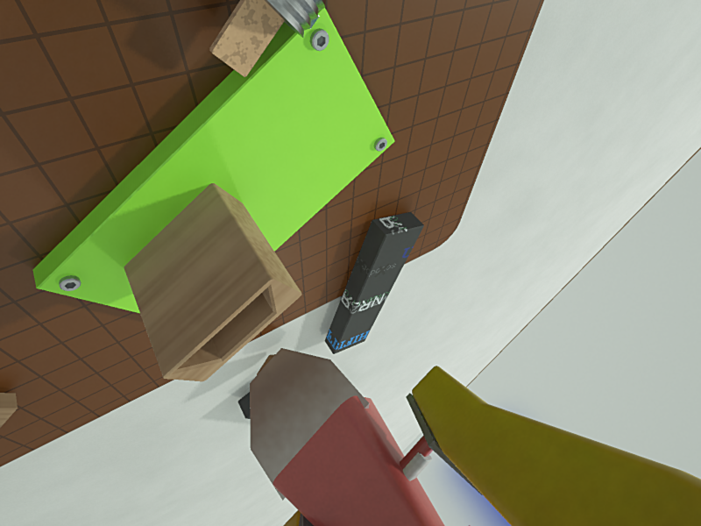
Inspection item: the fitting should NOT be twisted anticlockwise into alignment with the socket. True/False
False
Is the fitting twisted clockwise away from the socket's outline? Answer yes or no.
Yes
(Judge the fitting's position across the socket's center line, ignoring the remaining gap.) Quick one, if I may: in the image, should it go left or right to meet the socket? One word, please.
left
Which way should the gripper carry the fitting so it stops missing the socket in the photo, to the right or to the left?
It should carry it to the left.
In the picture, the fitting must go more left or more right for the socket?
More left
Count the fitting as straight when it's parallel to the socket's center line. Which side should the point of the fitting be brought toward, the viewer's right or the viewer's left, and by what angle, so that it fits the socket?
The viewer's right, 7.8°
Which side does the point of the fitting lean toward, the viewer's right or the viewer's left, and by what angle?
The viewer's left, 7.8°
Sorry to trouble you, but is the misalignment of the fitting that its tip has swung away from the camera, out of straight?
Yes
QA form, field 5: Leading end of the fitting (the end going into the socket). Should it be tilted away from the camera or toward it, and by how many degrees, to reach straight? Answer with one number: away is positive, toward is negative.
-4.7°
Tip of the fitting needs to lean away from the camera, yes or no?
No
